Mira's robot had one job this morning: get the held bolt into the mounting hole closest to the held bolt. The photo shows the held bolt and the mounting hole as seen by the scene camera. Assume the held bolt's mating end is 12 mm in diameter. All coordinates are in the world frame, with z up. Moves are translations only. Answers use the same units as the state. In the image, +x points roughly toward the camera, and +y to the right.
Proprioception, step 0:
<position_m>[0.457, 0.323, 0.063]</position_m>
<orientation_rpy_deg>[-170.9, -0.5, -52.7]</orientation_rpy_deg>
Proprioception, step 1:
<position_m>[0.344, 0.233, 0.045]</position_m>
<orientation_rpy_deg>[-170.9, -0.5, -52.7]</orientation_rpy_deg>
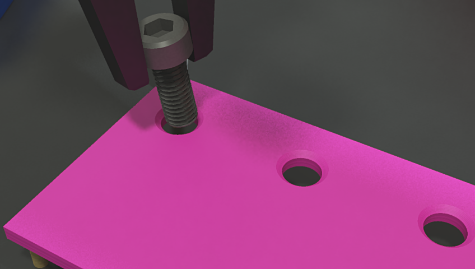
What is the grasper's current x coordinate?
0.344 m

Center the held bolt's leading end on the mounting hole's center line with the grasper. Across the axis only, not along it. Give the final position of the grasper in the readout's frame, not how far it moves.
[0.342, 0.232, 0.045]

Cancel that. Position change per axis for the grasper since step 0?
[-0.113, -0.090, -0.018]
